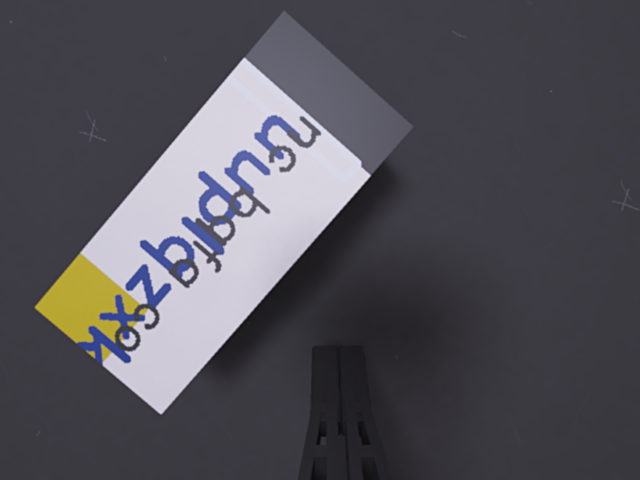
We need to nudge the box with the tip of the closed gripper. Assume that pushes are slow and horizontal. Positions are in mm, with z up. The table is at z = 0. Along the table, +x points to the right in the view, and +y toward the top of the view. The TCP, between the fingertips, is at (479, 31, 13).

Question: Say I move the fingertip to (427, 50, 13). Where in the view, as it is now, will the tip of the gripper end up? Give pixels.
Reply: (202, 304)

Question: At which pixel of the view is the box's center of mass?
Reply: (240, 219)

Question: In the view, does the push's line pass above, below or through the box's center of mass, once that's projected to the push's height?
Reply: Below it

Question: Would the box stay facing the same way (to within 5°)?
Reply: No
